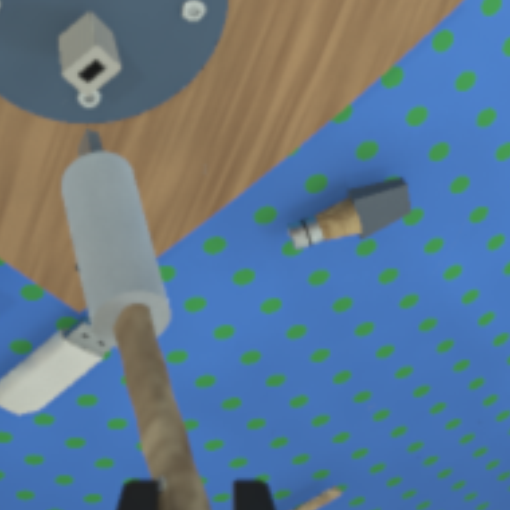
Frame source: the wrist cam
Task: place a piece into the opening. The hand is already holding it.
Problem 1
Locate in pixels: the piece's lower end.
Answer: (87,140)
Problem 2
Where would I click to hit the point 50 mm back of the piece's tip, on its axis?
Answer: (142,363)
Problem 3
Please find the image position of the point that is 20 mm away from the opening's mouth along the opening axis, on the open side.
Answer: (102,126)
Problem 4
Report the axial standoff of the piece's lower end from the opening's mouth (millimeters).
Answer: 25.5 mm
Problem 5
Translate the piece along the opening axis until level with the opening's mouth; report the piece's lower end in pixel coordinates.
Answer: (76,68)
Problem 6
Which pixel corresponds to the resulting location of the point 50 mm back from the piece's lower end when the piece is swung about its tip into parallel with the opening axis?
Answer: (127,360)
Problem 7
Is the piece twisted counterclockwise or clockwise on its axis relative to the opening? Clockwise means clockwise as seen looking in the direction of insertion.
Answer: Counterclockwise
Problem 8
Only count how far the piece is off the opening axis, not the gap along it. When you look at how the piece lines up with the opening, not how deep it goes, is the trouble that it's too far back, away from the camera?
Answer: No
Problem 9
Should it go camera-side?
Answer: No.
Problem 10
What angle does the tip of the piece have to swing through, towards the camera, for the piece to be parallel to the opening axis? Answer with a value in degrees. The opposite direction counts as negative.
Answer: -1
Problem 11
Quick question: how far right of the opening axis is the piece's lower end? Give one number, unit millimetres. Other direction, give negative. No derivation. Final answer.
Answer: -2.7
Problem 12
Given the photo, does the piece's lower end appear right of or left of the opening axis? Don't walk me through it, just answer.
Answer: Left
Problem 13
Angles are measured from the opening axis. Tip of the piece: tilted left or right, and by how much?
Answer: Left by 2°
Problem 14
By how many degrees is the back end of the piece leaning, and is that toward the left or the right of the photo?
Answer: 2°, toward the right.
